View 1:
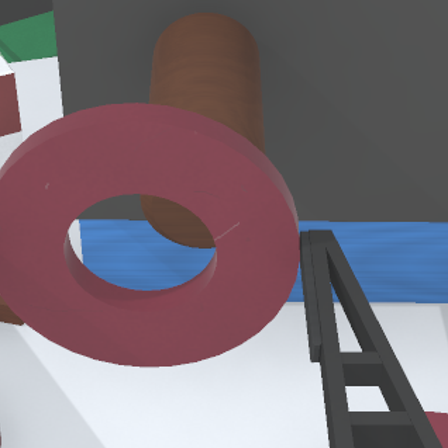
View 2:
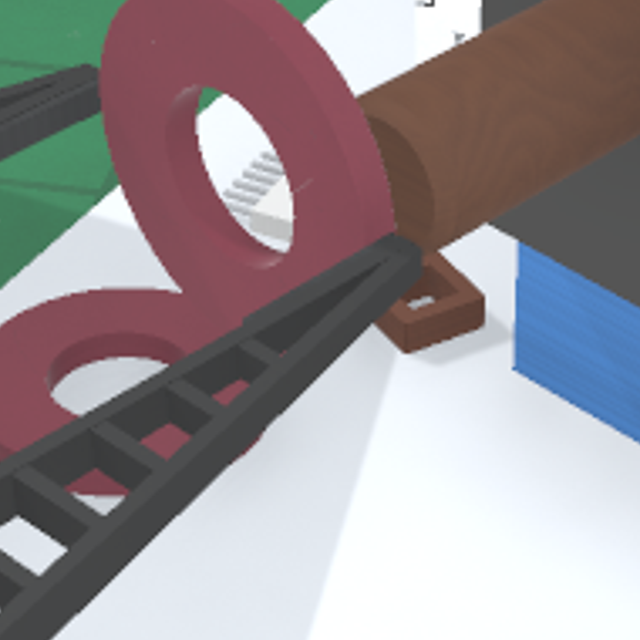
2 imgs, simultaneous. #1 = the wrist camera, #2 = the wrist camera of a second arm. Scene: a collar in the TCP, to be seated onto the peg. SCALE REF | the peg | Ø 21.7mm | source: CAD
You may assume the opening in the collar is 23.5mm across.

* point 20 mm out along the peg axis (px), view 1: (202, 286)
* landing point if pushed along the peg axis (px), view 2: (330, 126)

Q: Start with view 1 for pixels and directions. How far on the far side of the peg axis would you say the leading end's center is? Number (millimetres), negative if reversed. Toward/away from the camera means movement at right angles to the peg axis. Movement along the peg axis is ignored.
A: -3

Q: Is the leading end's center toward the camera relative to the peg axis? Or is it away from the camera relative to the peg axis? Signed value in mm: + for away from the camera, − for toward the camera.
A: -3
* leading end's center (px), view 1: (143, 234)

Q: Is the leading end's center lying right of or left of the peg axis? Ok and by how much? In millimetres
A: 10 mm left

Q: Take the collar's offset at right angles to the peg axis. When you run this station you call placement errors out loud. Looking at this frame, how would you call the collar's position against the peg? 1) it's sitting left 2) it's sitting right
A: 1
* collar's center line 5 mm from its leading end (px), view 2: (229, 177)
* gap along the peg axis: 12 mm
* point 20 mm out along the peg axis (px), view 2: (268, 245)
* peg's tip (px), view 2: (383, 182)
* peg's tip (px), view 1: (204, 206)
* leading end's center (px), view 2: (259, 163)
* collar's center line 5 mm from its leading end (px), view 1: (140, 254)
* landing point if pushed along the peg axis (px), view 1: (147, 188)
